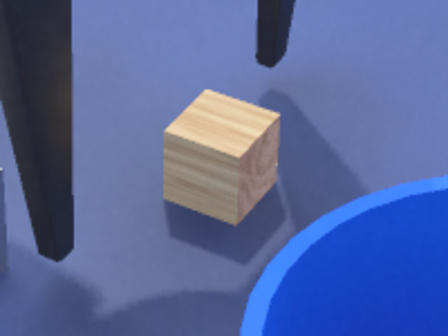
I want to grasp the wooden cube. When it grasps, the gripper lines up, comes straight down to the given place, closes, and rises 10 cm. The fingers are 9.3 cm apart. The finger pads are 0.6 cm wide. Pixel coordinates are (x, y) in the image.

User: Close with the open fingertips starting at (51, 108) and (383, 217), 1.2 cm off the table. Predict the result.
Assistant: It's held firmly, and lifts cleanly.
